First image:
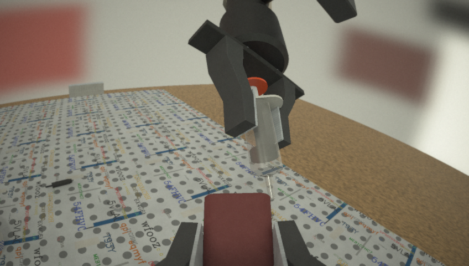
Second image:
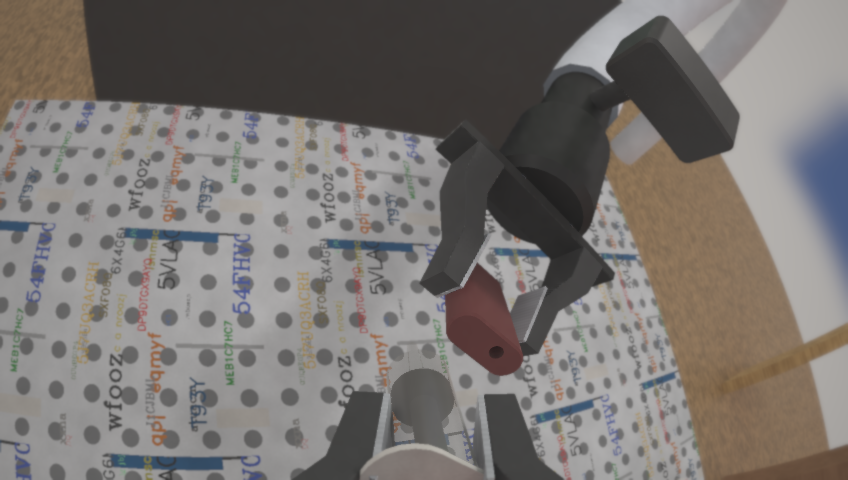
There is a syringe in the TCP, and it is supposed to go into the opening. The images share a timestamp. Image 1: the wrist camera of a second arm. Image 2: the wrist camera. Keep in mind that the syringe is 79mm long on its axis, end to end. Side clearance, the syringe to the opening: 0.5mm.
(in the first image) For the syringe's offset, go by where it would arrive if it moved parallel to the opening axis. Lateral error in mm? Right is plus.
23.4 mm
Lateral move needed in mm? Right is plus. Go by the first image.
-23.4 mm
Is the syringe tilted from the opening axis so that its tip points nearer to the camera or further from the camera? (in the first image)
Further
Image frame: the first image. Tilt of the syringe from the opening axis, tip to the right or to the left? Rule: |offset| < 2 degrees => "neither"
Right
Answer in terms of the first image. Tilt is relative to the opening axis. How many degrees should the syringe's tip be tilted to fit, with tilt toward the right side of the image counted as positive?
-6°
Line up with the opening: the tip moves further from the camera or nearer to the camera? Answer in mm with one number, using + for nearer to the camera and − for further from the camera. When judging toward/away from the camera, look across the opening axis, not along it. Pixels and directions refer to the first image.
18.5
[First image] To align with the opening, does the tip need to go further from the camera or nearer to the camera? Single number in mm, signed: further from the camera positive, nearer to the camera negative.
-18.5
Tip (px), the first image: (272, 199)
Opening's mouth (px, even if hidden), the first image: (228, 196)
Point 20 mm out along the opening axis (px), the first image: (228, 160)
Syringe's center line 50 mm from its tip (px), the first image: (258, 123)
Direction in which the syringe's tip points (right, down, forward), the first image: [0.12, 0.89, -0.43]
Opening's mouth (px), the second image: (496, 352)
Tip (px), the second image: (412, 346)
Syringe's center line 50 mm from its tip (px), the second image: (432, 452)
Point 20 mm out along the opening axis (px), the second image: (503, 387)
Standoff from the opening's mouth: 2.5 mm
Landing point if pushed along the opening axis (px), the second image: (412, 342)
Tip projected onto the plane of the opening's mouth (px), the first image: (272, 203)
